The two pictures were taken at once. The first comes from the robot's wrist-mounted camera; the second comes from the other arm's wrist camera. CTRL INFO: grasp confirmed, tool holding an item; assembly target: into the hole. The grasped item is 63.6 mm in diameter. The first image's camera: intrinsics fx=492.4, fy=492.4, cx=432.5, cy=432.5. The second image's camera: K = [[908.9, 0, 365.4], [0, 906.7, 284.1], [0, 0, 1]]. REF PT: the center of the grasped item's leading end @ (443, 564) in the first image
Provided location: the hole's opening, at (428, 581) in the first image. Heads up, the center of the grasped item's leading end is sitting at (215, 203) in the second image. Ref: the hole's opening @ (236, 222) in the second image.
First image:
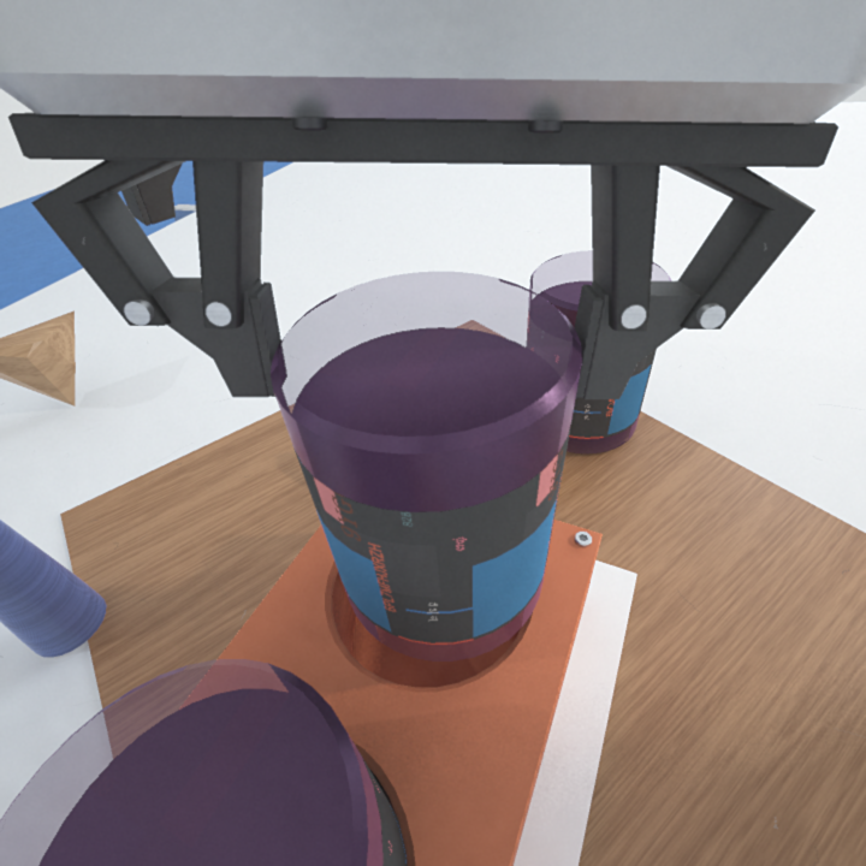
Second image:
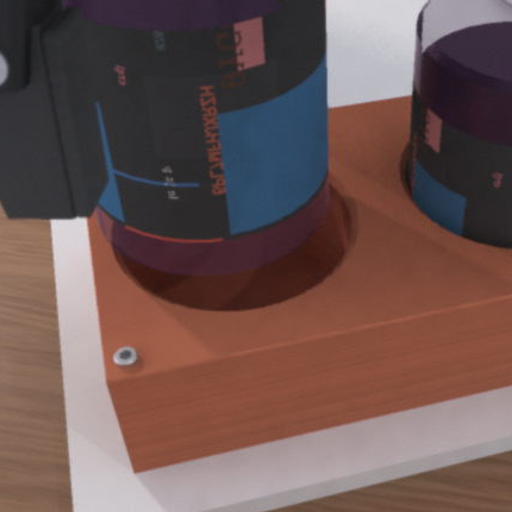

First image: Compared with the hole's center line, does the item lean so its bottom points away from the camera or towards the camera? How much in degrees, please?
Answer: away, 1 degree

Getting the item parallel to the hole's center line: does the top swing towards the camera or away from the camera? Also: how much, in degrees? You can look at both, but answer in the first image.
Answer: away, 1 degree

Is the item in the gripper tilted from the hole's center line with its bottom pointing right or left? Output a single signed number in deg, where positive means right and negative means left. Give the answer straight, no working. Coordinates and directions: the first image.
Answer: -1

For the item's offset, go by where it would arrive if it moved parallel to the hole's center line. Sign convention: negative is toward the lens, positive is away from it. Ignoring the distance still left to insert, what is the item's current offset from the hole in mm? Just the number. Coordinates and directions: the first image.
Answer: 2.1

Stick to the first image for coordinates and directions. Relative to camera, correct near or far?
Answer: Near
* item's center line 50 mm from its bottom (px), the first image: (434, 458)
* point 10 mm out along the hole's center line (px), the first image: (426, 564)
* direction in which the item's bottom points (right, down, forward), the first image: [0.06, 0.73, 0.69]
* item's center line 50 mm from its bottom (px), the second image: (194, 40)
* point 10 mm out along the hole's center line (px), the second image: (232, 194)
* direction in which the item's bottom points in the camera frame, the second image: [-0.01, 0.72, 0.69]
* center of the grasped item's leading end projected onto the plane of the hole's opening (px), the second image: (217, 217)
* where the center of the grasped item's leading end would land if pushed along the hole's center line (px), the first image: (444, 573)

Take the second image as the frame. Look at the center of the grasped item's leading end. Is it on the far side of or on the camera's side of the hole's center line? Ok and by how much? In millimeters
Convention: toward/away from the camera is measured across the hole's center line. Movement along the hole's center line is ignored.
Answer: far side, 3.1 mm

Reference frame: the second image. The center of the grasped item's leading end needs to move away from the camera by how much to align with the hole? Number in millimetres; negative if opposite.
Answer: -3.1
